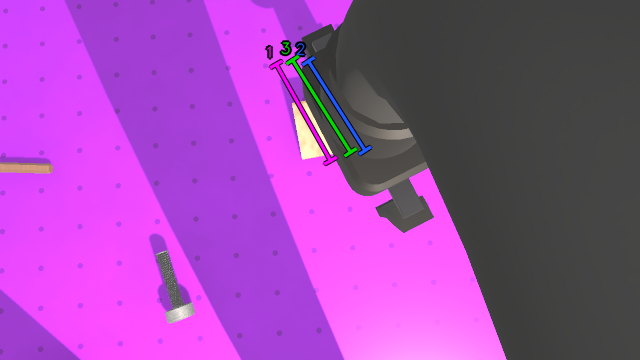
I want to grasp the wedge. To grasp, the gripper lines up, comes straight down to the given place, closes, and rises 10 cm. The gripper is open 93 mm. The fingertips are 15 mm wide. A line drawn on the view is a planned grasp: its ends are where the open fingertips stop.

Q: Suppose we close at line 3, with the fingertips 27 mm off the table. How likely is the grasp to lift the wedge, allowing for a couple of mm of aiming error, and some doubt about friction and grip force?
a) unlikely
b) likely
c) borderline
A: a
